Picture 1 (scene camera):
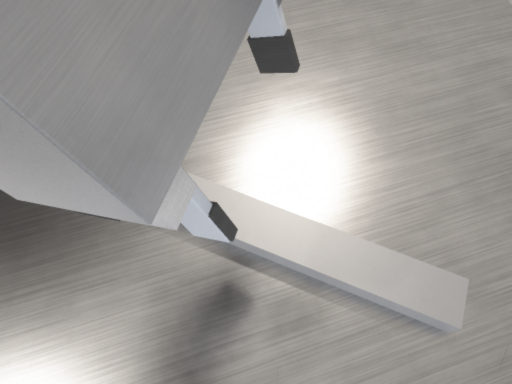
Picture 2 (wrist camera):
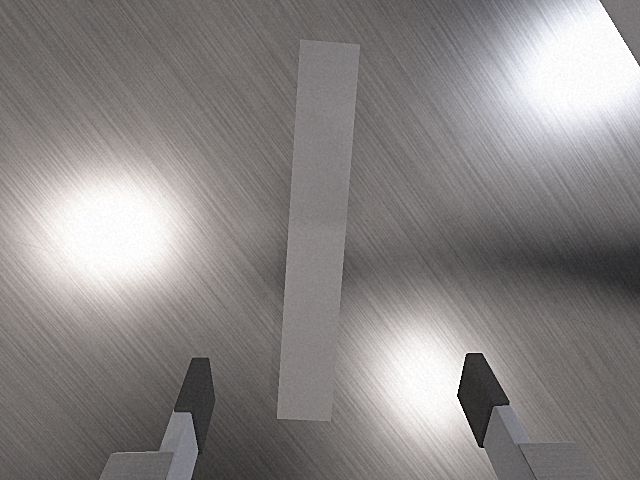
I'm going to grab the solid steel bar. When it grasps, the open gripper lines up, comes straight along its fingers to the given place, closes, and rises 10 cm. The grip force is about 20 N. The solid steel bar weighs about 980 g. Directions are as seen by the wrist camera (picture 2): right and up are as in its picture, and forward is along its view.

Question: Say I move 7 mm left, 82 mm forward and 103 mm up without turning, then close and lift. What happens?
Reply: The fingers miss it, and close on air.

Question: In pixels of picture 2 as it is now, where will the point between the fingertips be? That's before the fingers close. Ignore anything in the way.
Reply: (318, 132)

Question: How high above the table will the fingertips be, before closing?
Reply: 30 mm
